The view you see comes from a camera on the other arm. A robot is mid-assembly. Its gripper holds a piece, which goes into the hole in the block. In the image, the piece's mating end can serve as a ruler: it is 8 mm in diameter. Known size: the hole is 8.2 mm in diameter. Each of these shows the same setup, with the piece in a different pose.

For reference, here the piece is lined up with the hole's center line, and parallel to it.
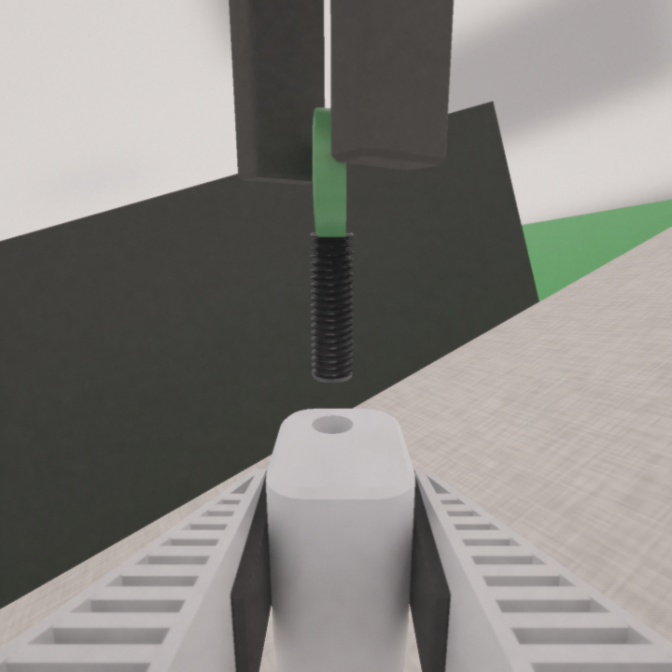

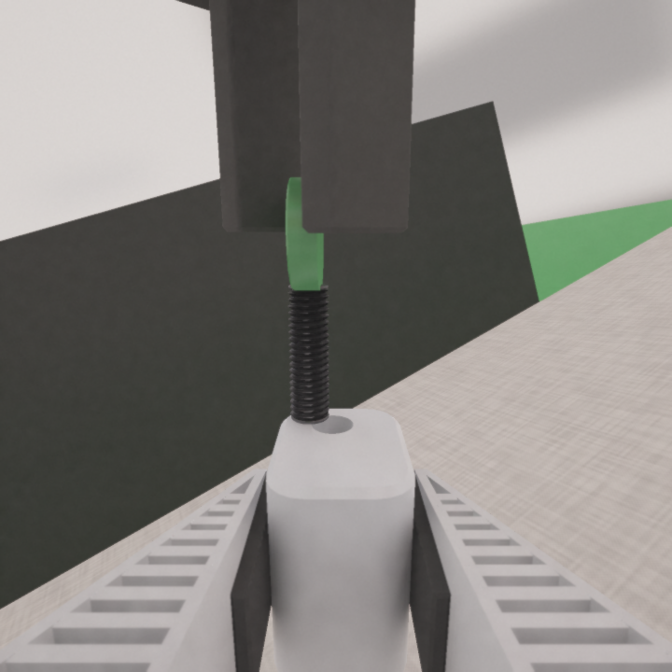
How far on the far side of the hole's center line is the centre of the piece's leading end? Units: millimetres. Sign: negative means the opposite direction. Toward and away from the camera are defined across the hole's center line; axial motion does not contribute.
2.8
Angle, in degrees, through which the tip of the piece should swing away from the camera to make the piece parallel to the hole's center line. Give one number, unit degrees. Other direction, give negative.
2
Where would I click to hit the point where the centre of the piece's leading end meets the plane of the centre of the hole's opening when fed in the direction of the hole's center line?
(310,418)
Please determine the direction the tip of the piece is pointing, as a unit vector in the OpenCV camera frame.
[0.00, 0.98, 0.19]

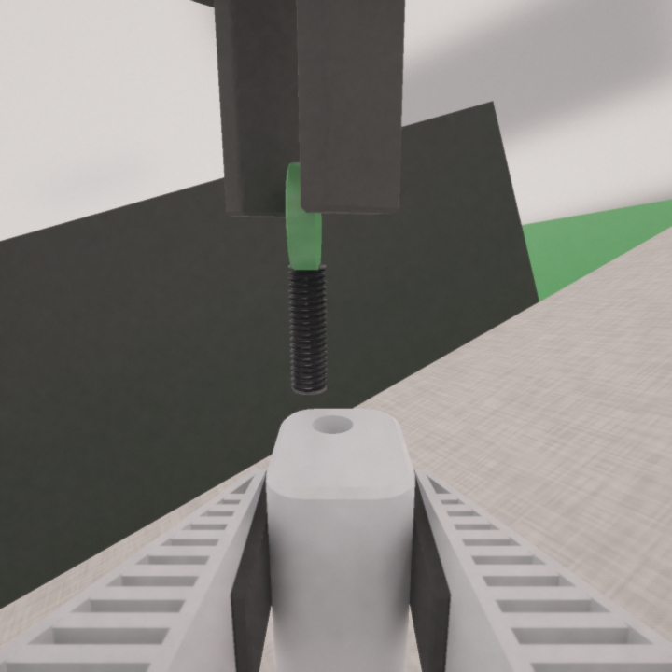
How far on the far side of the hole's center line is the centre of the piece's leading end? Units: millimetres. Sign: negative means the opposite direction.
10.5
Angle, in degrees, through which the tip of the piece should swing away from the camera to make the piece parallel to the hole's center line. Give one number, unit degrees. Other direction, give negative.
0
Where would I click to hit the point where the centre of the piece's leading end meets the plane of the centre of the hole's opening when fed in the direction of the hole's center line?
(309,403)
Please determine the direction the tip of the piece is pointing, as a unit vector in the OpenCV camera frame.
[0.00, 0.97, 0.23]

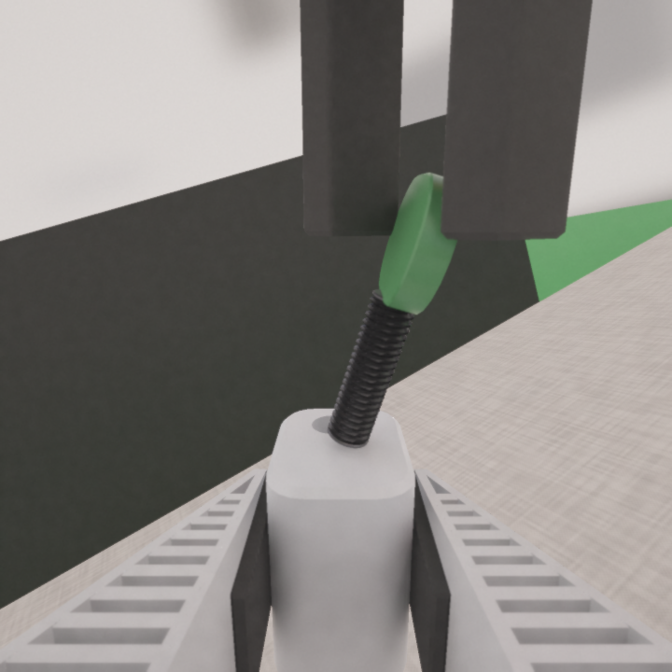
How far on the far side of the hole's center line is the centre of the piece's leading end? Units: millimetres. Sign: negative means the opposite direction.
-7.3
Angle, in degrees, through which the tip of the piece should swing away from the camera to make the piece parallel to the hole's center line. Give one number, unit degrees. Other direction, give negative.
-5
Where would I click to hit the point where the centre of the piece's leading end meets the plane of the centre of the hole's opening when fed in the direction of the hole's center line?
(347,442)
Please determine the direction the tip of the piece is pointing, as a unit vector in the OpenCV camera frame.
[-0.29, 0.91, 0.30]

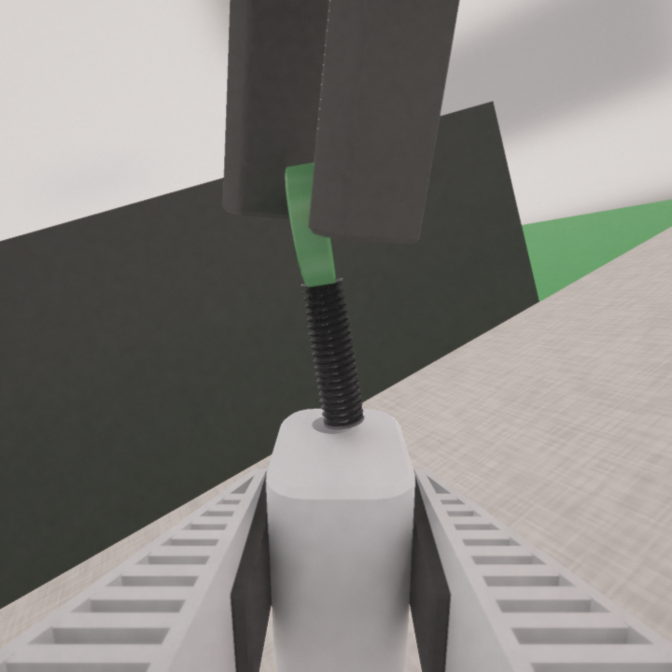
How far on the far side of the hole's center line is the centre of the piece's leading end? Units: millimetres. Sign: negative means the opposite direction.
-3.5
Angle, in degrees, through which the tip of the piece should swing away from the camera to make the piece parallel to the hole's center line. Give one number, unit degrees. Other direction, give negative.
5
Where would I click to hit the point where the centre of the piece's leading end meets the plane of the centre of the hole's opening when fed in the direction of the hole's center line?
(344,432)
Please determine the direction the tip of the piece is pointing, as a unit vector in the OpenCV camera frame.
[0.15, 0.98, 0.14]

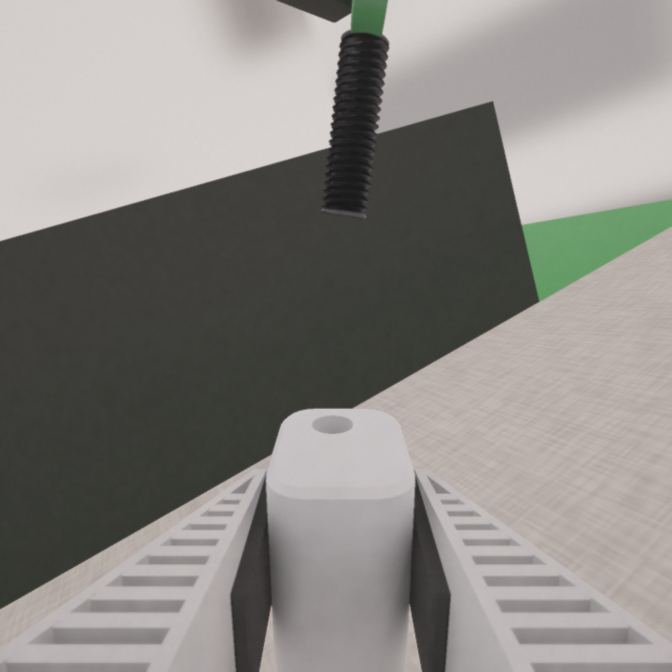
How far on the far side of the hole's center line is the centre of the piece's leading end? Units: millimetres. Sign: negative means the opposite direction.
-3.5
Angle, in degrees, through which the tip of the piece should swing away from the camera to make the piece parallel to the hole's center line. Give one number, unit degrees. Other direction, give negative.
2
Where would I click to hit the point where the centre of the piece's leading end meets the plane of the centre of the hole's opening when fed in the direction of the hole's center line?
(343,432)
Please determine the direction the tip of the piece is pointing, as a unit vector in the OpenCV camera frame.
[-0.13, 0.97, 0.20]

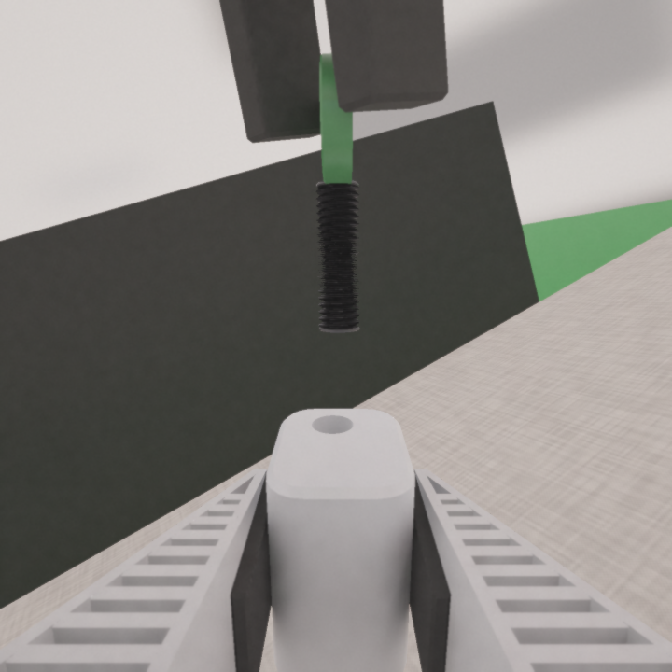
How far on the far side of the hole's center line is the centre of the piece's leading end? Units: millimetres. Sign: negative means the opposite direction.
1.2
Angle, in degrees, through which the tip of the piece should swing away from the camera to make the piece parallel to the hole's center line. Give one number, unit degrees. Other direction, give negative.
5
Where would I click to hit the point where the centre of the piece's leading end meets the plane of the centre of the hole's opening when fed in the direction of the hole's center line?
(339,421)
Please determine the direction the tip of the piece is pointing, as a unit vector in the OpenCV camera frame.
[0.01, 0.99, 0.14]

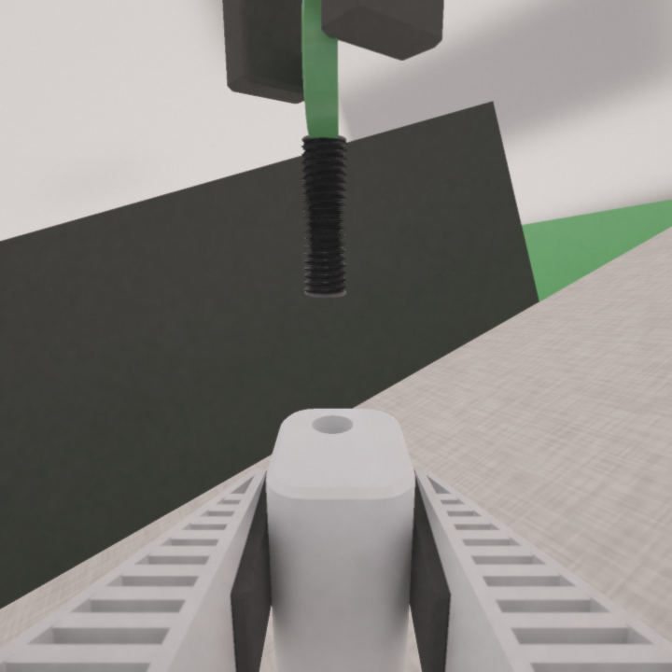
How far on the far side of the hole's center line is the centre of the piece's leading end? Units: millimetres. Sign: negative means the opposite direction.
0.4
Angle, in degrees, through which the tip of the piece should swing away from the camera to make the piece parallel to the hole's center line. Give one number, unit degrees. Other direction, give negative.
0
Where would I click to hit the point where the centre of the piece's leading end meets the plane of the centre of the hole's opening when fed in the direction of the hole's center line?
(326,423)
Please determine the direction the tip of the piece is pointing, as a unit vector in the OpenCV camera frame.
[0.00, 0.97, 0.23]
